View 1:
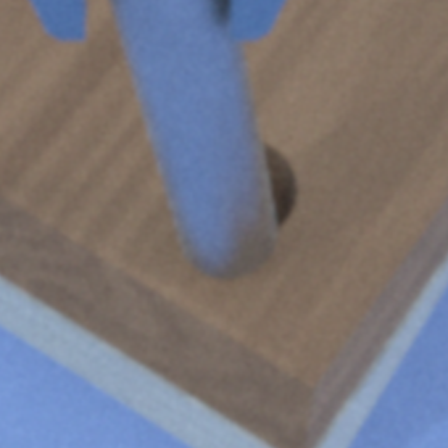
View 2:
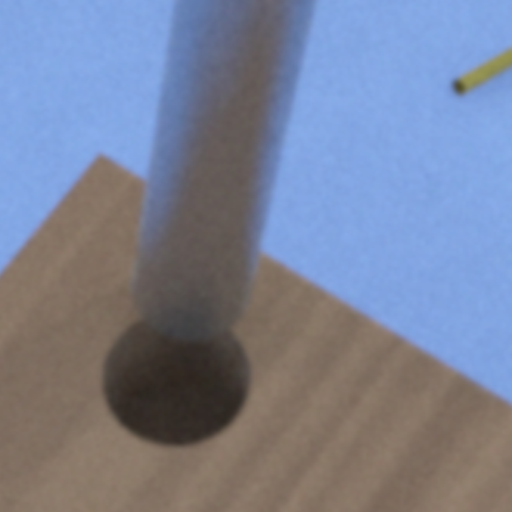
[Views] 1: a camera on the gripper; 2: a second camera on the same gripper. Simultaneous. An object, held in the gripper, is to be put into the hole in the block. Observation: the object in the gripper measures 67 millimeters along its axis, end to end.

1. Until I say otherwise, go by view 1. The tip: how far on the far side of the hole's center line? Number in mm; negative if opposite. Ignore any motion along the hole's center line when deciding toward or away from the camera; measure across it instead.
-6.8
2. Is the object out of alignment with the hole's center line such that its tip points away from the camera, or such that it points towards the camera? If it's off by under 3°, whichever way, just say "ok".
Away
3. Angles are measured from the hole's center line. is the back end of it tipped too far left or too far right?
left
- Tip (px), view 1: (228, 233)
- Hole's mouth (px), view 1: (237, 188)
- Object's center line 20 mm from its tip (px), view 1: (208, 147)
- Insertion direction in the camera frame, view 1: [0.00, 0.48, 0.88]
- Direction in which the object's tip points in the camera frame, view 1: [0.12, 0.42, 0.90]
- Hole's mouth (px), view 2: (176, 377)
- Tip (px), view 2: (190, 288)
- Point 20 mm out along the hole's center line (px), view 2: (168, 265)
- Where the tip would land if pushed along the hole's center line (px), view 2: (191, 304)
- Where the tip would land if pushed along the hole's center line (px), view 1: (227, 247)
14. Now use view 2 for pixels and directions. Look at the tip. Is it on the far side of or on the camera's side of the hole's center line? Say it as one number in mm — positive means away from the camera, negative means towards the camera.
6.6
